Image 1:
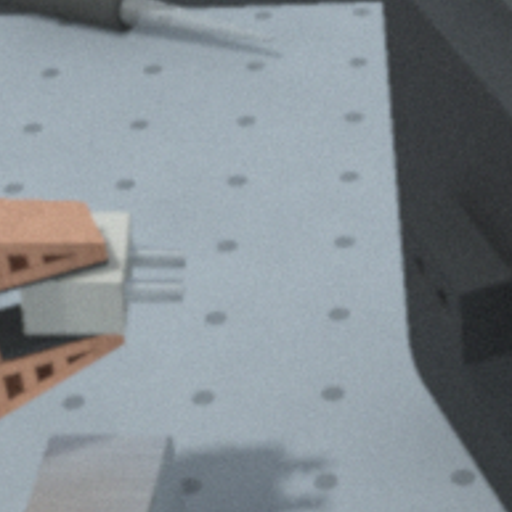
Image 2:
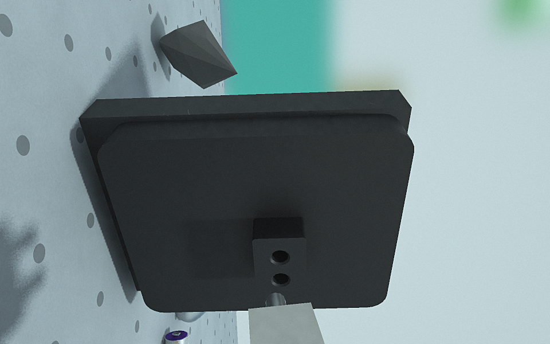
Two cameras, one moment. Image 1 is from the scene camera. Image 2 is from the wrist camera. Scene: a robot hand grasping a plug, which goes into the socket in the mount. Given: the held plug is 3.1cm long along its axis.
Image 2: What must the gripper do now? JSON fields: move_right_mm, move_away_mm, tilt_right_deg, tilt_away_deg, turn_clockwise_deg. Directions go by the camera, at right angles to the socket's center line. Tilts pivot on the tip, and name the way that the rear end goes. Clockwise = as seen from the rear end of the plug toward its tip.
{"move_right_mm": 1.4, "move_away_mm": 28.2, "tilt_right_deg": -6, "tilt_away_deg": 19, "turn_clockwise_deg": 0}
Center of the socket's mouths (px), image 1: [431, 288]
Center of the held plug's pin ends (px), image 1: [184, 273]
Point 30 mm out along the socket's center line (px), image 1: [290, 328]
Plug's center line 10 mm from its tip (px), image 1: [135, 272]
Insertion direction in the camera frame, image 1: [0.92, -0.28, 0.28]
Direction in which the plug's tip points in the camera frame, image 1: [0.99, 0.00, 0.11]
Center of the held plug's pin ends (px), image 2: [276, 323]
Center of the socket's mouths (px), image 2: [280, 269]
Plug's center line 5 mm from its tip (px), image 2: [278, 336]
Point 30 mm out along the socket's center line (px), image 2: [282, 342]
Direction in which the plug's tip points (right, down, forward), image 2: [-0.10, -0.24, 0.97]
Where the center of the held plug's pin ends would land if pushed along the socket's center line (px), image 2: [275, 210]
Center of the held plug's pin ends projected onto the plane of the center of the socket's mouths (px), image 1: [381, 219]
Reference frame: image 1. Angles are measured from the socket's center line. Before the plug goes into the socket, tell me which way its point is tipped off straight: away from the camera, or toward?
Toward
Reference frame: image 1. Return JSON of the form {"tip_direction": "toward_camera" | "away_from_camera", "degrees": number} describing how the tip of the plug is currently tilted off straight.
{"tip_direction": "toward_camera", "degrees": 12}
